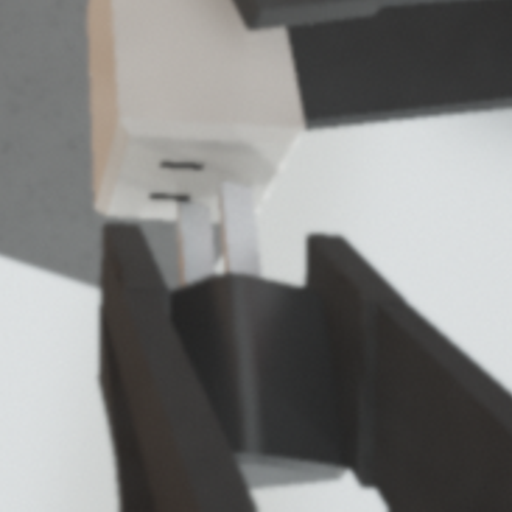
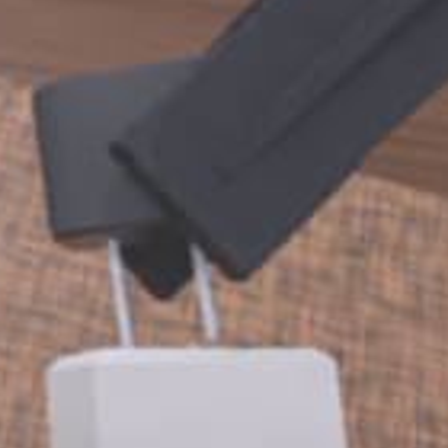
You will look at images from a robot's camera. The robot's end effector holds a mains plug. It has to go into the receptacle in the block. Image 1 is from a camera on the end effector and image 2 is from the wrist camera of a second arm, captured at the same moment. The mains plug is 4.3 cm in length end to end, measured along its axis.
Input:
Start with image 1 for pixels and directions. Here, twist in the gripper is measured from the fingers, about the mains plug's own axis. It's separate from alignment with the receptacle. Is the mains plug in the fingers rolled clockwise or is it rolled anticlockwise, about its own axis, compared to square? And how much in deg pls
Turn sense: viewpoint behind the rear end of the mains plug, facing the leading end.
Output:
23 deg clockwise
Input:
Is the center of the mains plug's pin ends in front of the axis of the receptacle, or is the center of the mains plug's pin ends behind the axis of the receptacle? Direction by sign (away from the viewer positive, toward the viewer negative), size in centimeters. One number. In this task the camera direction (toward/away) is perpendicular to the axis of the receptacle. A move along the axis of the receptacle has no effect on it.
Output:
0.4
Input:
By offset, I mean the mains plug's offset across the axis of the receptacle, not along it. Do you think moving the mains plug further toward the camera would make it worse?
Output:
No
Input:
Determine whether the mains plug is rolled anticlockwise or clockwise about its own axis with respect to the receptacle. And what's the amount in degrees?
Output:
23 deg clockwise
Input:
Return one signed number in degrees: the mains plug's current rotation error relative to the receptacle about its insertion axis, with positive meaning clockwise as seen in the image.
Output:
23
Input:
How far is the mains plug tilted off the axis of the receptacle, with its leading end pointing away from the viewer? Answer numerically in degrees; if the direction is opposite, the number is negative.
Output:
-5
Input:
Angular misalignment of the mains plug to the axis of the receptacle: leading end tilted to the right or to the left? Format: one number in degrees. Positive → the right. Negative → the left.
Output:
2
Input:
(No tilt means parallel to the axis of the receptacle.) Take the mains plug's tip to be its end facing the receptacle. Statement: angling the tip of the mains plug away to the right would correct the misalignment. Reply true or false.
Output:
false
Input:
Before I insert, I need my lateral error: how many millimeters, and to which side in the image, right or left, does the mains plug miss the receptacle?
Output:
6 mm, right
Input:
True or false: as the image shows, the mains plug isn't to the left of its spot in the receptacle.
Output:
True
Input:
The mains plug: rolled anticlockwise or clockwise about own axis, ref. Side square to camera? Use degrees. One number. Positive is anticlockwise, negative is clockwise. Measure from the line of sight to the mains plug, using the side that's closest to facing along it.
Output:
-36
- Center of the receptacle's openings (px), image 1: (175,181)
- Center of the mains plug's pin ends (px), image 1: (213,194)
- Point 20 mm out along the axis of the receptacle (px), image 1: (186,300)
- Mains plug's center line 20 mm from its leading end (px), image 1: (223,315)
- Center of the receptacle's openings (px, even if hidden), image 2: (172,354)
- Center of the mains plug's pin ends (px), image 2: (171,346)
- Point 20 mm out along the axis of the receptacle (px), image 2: (162,229)
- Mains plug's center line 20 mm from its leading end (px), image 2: (150,218)
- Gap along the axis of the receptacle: 0.1 cm
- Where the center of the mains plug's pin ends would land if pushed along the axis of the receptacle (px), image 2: (172,352)
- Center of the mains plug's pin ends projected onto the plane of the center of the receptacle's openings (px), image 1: (212,189)
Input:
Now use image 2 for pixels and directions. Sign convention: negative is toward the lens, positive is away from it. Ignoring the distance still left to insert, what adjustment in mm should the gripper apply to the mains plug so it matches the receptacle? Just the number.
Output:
7
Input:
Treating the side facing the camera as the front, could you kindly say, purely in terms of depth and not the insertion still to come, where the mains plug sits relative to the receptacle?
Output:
In front of it
